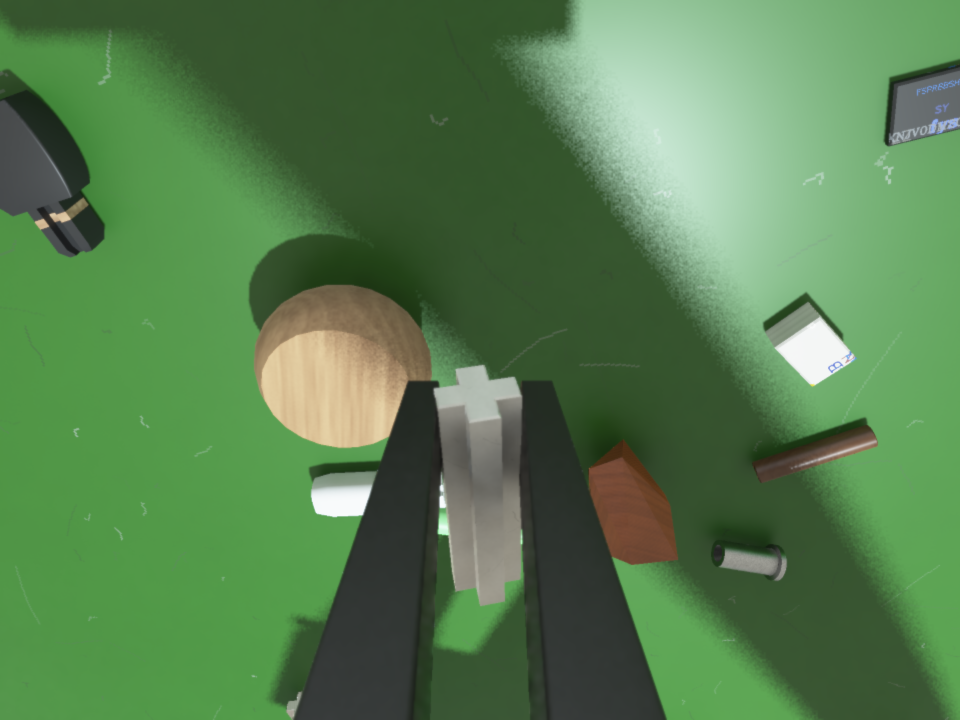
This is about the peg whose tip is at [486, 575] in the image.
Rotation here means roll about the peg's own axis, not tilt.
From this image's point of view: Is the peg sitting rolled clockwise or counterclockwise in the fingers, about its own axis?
counterclockwise
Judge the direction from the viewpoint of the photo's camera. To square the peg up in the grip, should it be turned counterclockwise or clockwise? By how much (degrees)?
11 deg clockwise
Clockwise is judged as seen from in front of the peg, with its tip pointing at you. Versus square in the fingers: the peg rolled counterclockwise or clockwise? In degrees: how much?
11 deg clockwise
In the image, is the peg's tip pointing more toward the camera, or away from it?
away
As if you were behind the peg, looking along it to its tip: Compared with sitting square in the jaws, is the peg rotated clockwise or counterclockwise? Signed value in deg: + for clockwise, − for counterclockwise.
-11
